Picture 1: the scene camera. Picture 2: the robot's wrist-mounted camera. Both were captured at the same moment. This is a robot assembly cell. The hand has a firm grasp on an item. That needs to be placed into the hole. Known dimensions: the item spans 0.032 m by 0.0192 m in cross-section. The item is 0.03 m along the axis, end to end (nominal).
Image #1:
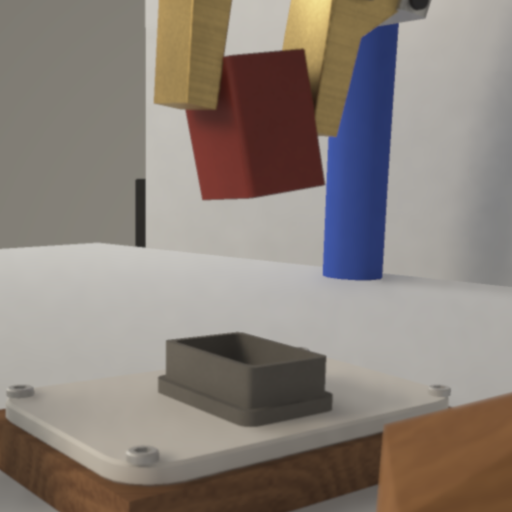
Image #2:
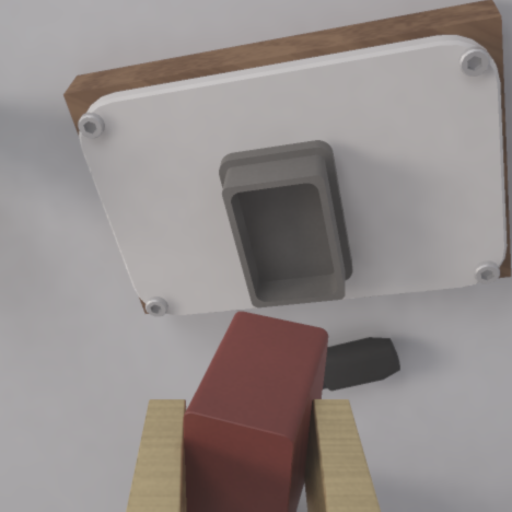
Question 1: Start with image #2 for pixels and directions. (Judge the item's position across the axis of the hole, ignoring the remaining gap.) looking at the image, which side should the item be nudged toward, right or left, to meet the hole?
left

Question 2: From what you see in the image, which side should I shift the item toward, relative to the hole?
The left

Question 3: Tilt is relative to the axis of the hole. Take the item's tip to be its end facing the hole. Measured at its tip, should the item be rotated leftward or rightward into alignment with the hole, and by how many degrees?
Leftward, 11°

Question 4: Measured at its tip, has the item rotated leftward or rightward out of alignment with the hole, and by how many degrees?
Rightward, 11°

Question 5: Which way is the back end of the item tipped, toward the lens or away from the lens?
Toward the lens

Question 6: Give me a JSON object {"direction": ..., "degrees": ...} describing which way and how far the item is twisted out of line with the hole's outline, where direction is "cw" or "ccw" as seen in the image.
{"direction": "cw", "degrees": 14}

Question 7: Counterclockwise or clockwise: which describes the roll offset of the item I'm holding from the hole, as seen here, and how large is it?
Clockwise, 14°.

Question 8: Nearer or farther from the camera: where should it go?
nearer

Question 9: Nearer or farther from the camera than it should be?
farther

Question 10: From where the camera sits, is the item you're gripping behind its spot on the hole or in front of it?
Behind
